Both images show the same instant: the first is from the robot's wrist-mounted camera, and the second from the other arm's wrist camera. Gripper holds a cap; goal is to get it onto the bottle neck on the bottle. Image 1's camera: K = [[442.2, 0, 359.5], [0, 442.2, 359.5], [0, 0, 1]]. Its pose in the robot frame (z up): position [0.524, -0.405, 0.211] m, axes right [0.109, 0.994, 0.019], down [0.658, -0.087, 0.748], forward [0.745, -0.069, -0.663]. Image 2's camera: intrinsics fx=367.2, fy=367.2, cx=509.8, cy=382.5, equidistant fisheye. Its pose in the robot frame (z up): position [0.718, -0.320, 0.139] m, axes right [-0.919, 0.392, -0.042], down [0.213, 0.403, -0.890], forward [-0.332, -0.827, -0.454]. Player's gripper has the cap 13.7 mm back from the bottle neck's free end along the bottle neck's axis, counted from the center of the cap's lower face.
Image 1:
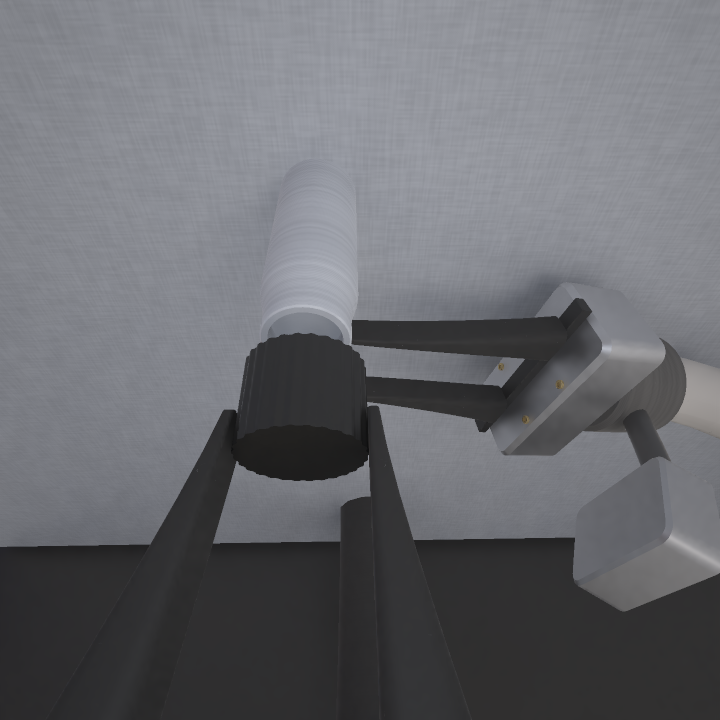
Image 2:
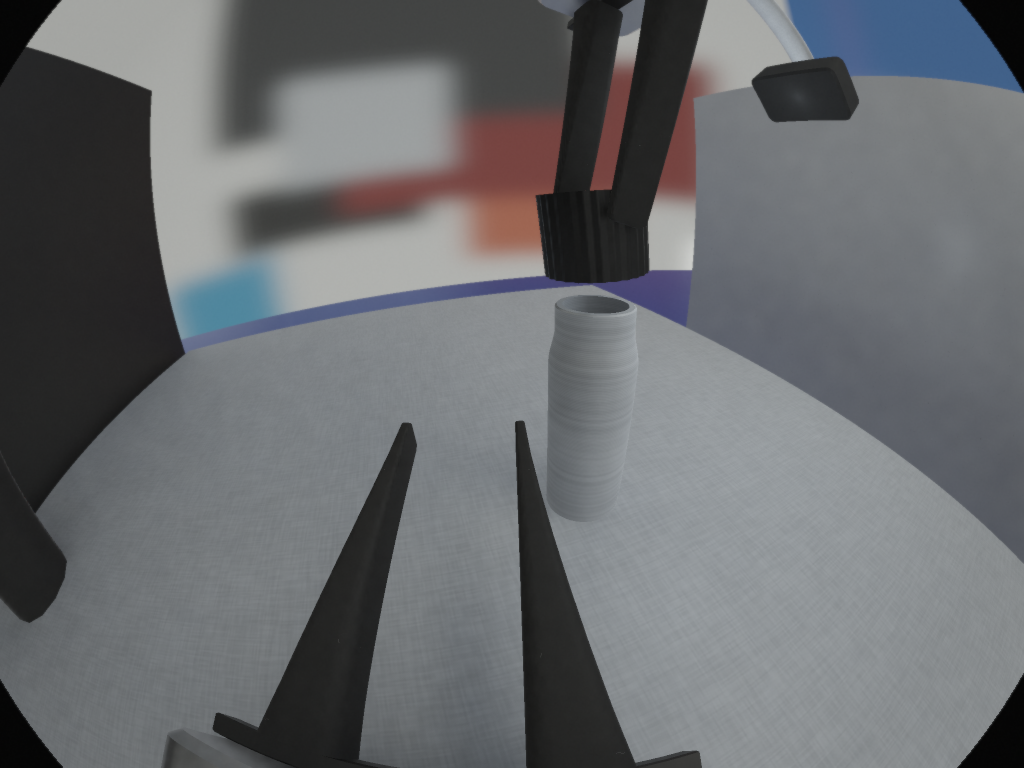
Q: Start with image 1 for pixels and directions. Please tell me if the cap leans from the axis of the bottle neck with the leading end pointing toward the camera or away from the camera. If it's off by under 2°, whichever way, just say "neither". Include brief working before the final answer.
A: If it were straight, the cap would be seen about 50° from end-on
It's seen about 56° from end-on
Its back end leans 56 - 50 = 6° away from the camera, so its leading end points toward the camera
Answer: toward
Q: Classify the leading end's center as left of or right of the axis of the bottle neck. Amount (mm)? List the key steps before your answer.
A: Leading end at (306, 370), bottle neck at (305, 340)
Gap along the axis ≈ 13.7 mm
Pushed straight on, it lands at (308, 341)
Its miss has a component of 2.9 px right
Scale that way ≈ 2.84 px/mm
Offset = 2.9 / 2.84 = 1.0 mm
Answer: right, 1.0 mm
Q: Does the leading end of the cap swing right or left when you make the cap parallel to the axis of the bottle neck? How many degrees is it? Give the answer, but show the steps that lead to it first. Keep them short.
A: Leading end at (306, 370)
30 mm back along its center line: (301, 454)
If it were straight, that would be at (299, 449)
The difference has a component of 1.8 px right
At about 3.45 px/mm, that's 1.8 / 3.45 = 0.5 mm
Its back end leans asin(0.5 / 30) = 1° that way, so its leading end points left
Answer: right, 1°
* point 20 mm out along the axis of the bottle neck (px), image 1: (301, 384)
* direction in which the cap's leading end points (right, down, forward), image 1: [-0.02, -0.81, 0.59]
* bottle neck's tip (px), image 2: (595, 303)
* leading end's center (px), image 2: (597, 270)
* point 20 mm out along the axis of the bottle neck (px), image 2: (597, 253)
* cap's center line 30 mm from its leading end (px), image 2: (590, 192)
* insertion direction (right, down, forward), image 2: [0.04, 0.89, 0.45]
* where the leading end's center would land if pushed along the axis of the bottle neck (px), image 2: (596, 304)
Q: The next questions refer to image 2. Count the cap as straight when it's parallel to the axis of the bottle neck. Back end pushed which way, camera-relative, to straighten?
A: Away from the camera.
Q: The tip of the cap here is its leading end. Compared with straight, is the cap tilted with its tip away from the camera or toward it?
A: It's tilted with its tip away from the camera.
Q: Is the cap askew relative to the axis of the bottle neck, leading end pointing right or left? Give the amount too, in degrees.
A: right, 5°
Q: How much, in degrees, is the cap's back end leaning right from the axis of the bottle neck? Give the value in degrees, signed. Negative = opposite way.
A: -5
